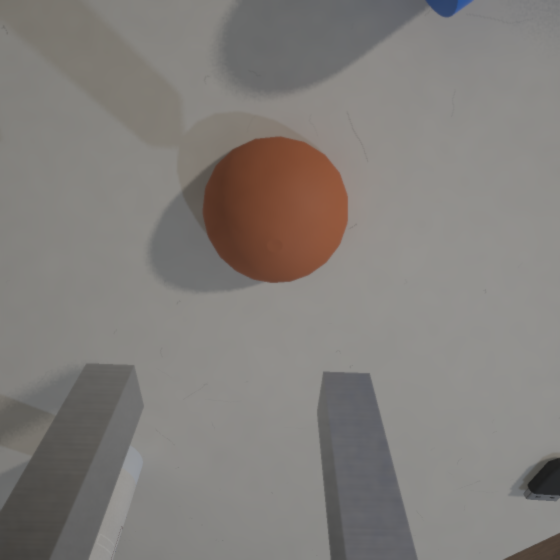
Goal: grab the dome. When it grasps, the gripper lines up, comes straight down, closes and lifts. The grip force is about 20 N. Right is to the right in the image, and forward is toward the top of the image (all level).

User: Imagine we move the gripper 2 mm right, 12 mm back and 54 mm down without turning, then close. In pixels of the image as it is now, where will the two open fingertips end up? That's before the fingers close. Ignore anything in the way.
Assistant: (191, 303) and (311, 308)

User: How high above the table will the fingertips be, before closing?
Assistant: 17 mm

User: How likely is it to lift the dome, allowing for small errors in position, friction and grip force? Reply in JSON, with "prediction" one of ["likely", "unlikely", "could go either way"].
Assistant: {"prediction": "unlikely"}

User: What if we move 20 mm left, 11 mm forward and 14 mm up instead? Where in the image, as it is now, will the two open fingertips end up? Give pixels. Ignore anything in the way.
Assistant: (23, 400) and (240, 407)

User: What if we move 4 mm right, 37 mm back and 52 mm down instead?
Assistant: (201, 350) and (313, 354)
